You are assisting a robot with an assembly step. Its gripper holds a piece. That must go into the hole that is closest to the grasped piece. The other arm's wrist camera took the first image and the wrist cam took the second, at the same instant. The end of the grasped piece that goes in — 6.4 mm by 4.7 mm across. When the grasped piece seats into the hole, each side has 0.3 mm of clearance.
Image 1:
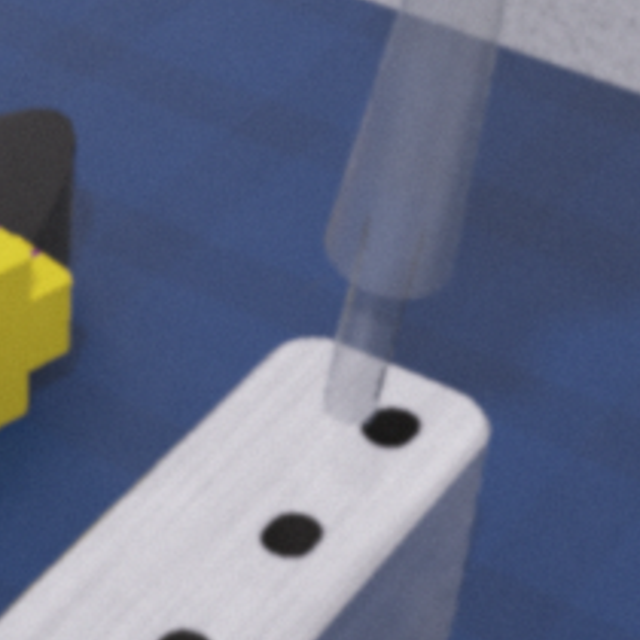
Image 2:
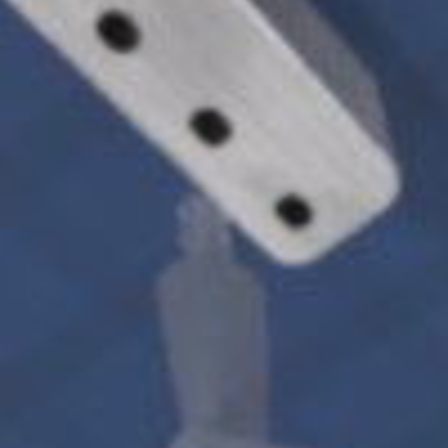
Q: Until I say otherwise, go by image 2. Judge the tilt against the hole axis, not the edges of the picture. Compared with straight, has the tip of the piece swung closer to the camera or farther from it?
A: closer
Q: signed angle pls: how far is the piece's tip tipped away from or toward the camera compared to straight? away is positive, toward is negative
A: -7°
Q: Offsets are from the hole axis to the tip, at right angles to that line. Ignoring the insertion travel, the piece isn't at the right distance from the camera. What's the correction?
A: Bring it closer to the camera.
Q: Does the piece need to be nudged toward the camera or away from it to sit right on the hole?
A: Toward it
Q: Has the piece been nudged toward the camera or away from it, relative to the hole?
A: Away from it
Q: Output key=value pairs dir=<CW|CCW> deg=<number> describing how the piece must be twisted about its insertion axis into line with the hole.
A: dir=CW deg=28
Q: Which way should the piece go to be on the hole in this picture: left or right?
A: right
